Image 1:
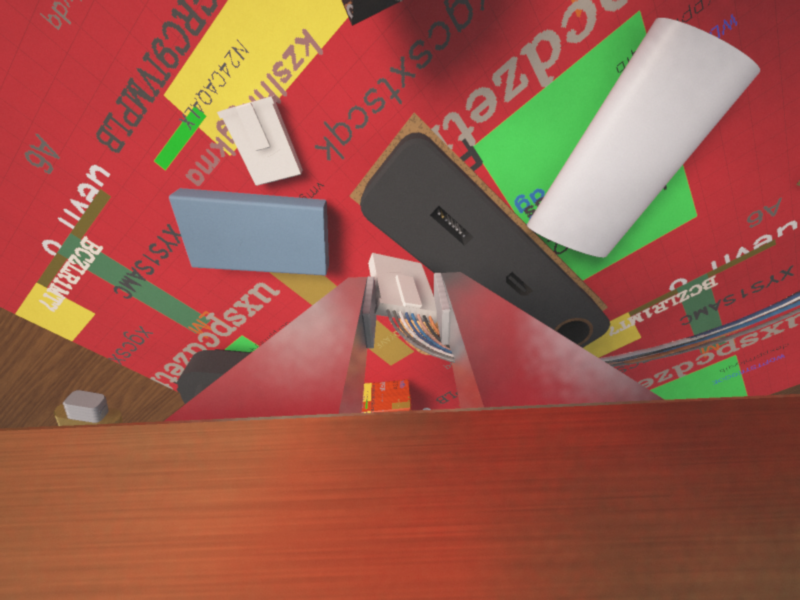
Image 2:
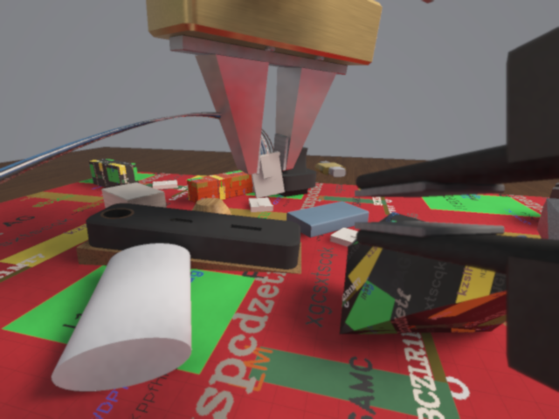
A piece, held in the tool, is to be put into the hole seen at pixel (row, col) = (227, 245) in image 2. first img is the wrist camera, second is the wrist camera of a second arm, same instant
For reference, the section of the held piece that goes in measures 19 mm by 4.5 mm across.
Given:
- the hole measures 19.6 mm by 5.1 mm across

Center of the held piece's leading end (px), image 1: (395, 262)
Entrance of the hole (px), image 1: (452, 226)
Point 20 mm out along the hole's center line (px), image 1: (458, 248)
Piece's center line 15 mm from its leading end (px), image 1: (402, 288)
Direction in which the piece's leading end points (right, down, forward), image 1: [-0.17, -0.65, 0.74]
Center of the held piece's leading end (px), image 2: (270, 194)
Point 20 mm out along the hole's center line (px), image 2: (247, 197)
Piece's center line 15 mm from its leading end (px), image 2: (266, 172)
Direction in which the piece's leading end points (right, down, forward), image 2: [0.15, 0.93, 0.34]
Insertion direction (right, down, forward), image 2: [-0.09, 0.94, 0.34]
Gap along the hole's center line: 17.0 mm
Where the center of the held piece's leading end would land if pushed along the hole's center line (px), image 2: (268, 218)
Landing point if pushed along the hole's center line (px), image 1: (396, 243)
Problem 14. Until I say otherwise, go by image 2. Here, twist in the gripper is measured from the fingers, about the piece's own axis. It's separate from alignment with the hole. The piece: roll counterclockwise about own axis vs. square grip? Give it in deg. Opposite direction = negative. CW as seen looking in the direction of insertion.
-23.4
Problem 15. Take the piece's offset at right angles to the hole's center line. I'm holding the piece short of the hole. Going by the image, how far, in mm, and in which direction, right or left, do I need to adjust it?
13.9 mm, left
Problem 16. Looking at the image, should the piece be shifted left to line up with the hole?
Yes
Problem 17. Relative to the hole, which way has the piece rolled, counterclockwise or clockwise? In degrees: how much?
20.6° counterclockwise
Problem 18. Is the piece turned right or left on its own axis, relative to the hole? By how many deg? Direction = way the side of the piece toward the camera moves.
20.6° right
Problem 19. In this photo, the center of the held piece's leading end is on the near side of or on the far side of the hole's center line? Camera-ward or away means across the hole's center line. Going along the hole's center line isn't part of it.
Far side
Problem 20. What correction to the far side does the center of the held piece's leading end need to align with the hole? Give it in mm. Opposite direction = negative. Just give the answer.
-18.5
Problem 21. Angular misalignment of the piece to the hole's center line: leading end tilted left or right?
Right
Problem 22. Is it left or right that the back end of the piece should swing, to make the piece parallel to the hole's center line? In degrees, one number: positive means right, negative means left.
+13.7
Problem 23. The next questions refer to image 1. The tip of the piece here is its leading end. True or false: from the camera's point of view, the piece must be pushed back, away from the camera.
False
